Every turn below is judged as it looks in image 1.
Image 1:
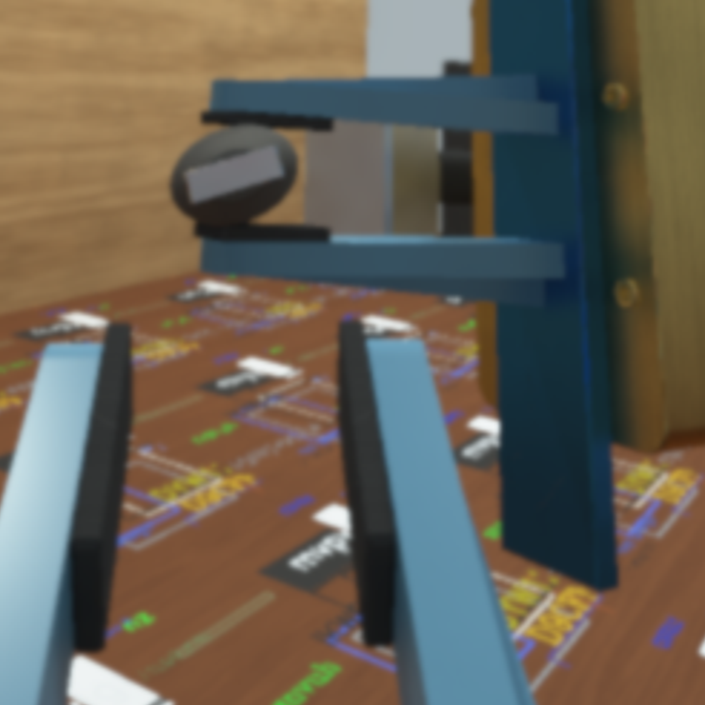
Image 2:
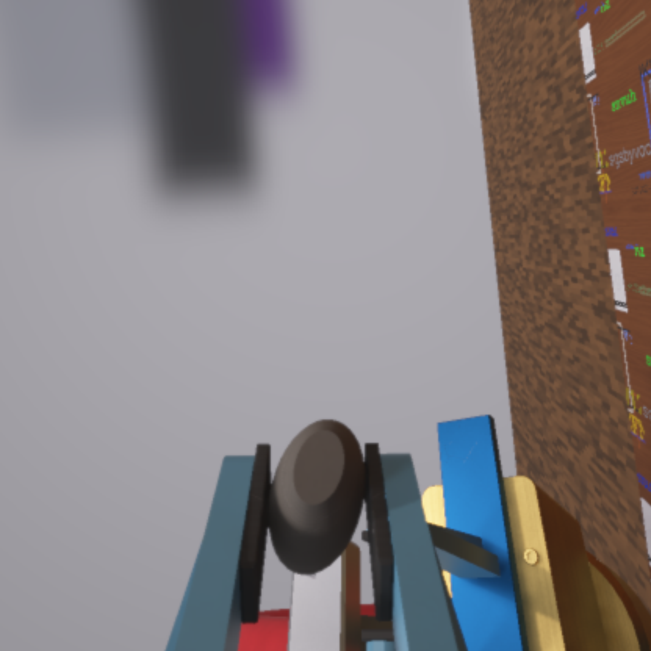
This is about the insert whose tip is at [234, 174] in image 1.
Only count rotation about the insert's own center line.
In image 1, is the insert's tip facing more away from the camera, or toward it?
toward
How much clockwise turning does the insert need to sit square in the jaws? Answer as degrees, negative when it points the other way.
19
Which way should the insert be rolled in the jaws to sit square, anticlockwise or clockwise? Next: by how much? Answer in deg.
clockwise, 19°
